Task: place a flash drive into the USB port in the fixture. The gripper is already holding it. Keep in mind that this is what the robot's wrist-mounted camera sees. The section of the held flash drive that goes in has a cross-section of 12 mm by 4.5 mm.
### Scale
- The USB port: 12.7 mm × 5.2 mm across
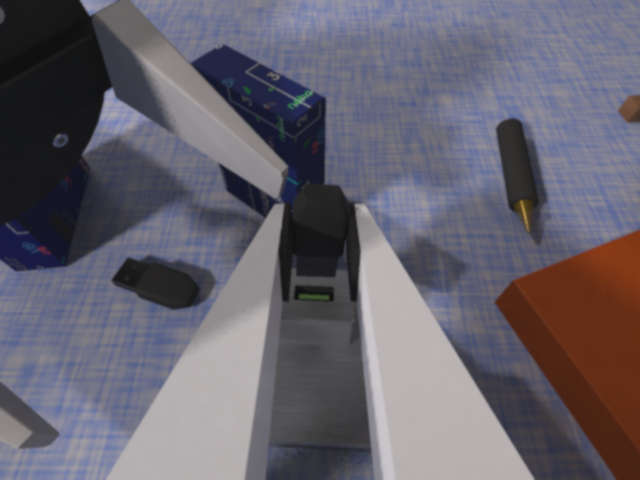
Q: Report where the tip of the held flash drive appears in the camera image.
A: (315, 271)
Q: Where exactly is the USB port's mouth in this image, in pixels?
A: (314, 293)
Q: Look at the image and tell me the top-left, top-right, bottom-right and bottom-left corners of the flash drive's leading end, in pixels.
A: (296, 264), (335, 266), (335, 278), (296, 276)
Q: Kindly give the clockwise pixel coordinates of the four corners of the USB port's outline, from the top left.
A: (294, 285), (334, 286), (333, 301), (293, 299)
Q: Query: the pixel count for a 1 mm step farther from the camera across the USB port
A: 2.9
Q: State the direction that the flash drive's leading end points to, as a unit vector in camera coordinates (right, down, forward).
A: [-0.06, 0.64, 0.77]
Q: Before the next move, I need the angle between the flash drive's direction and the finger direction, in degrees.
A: 75°
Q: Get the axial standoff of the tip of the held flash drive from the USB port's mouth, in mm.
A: 7.7 mm
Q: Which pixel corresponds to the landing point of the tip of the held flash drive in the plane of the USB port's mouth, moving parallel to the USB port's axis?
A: (316, 282)
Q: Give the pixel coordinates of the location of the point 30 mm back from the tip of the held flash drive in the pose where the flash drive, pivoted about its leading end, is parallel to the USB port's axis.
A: (314, 212)
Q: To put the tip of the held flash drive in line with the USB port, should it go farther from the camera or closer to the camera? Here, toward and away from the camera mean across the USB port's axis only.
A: closer
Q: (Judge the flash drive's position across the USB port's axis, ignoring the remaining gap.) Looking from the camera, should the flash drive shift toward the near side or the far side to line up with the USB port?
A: Near side
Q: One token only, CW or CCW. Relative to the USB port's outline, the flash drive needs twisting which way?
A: CW
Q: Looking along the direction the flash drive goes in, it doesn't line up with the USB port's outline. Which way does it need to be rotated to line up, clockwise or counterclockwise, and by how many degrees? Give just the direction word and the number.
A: clockwise 3
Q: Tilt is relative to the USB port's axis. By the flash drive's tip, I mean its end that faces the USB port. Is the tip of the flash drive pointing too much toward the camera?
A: Yes
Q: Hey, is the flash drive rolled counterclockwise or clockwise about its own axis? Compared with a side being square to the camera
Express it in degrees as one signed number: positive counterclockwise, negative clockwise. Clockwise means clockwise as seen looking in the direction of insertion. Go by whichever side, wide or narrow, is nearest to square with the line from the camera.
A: 4
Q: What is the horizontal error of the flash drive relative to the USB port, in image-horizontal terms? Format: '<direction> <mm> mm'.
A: right 0.7 mm
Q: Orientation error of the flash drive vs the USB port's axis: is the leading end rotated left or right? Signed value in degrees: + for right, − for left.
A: -3
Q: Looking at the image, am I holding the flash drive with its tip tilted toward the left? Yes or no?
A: Yes
